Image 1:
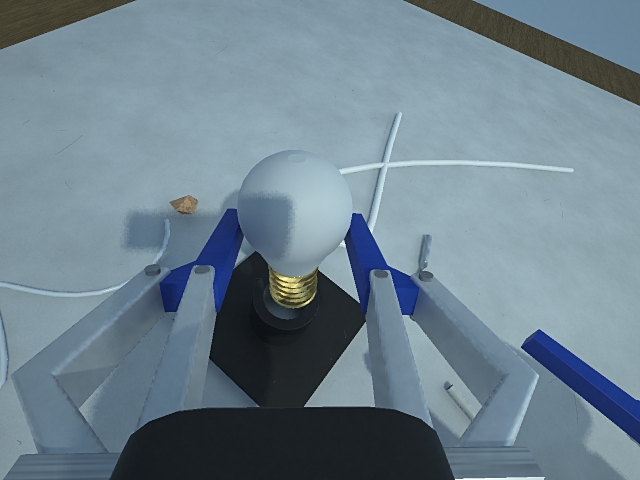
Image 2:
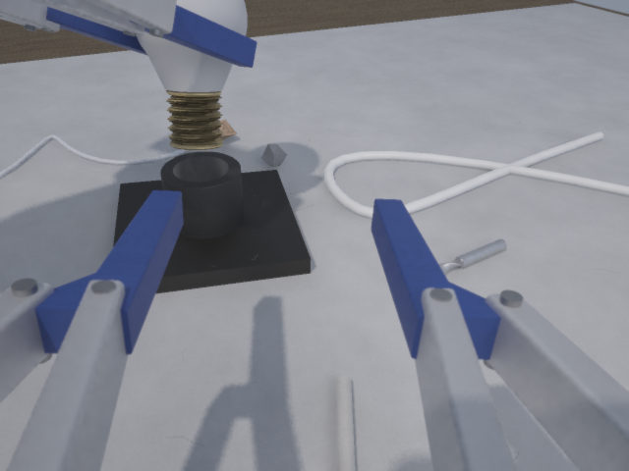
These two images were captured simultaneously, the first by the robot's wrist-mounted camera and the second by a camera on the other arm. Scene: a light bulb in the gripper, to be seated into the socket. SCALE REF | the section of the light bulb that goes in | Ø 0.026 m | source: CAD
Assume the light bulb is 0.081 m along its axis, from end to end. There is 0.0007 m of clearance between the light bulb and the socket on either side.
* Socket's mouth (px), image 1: [286, 297]
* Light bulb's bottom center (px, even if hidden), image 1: [293, 290]
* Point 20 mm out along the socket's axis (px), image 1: [292, 281]
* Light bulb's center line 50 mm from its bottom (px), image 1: [295, 220]
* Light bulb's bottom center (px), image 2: [196, 145]
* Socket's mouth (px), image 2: [201, 168]
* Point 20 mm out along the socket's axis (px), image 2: [196, 131]
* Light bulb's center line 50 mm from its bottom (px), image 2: [191, 33]
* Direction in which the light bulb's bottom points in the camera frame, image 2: [-0.04, 0.93, 0.35]
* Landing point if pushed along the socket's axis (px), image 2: [199, 171]
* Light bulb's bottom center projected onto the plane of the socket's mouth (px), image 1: [289, 300]
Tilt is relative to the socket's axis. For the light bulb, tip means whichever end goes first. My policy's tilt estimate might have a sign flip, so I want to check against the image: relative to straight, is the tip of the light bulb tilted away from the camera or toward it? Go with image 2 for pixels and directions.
The tip is tilted toward the camera.
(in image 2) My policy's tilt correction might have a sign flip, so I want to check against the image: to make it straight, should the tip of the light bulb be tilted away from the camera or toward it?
The tip should be tilted away from the camera.
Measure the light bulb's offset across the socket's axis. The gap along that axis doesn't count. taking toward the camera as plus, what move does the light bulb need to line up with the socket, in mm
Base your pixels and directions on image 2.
-2.5 mm
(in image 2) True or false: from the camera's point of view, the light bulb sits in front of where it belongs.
True
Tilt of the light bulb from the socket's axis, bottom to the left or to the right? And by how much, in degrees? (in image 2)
Left, 4°
